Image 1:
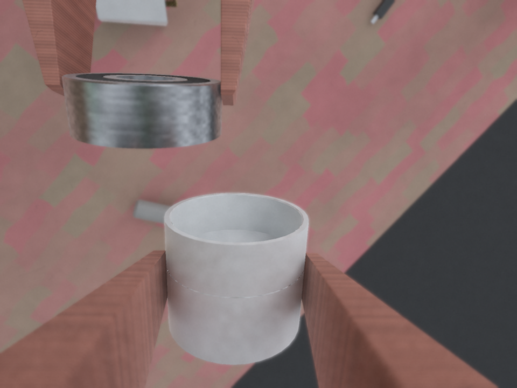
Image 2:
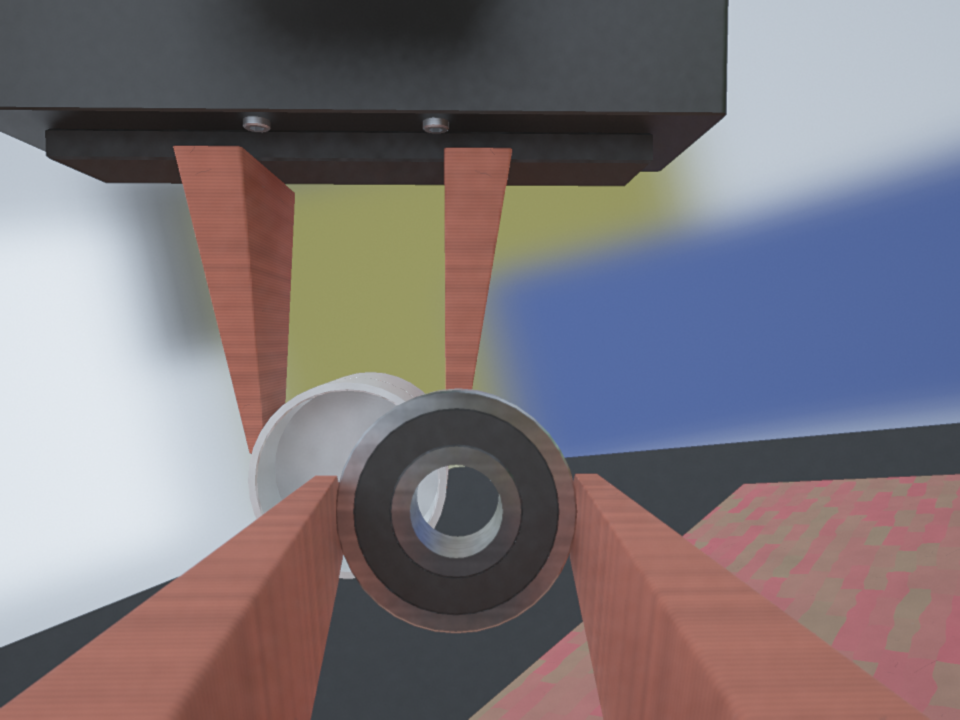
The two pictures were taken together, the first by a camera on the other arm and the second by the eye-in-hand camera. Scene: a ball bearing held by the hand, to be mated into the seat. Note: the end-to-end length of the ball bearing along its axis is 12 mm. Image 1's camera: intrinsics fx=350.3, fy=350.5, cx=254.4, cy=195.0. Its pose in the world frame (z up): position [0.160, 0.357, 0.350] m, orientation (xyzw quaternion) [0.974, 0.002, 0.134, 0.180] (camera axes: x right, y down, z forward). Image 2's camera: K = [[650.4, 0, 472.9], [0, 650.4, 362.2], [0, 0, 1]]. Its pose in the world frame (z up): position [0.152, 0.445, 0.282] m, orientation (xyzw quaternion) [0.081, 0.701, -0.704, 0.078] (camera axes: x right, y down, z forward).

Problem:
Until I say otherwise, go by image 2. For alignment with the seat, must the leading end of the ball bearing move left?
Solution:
Yes

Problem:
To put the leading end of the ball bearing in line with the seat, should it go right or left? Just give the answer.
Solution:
Left

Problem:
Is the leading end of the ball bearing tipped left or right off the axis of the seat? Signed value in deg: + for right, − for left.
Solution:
1

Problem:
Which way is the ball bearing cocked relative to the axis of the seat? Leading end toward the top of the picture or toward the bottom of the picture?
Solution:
Down

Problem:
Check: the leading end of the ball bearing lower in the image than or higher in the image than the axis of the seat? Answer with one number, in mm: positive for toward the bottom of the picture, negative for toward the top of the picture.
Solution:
-3

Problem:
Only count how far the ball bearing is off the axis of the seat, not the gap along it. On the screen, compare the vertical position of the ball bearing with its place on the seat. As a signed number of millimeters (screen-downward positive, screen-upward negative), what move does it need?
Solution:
+3 mm

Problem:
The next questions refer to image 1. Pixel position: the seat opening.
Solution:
(237, 213)

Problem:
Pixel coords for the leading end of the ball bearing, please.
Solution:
(149, 130)

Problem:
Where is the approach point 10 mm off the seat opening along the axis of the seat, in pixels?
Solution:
(238, 178)

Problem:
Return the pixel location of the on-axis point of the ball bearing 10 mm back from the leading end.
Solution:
(147, 87)

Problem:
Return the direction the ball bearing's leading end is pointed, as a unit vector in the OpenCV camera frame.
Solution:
[-0.05, 0.93, 0.37]

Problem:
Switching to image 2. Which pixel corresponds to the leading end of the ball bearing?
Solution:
(458, 495)

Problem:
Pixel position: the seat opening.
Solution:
(347, 481)

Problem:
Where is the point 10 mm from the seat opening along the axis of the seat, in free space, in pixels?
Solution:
(337, 493)

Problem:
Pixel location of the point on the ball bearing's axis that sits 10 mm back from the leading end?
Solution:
(456, 508)

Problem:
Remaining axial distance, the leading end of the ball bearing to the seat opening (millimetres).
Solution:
22 mm

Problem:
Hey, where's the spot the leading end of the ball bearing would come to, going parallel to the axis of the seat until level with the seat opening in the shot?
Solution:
(458, 467)

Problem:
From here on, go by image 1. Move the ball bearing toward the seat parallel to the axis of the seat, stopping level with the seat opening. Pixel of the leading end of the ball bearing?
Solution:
(154, 215)
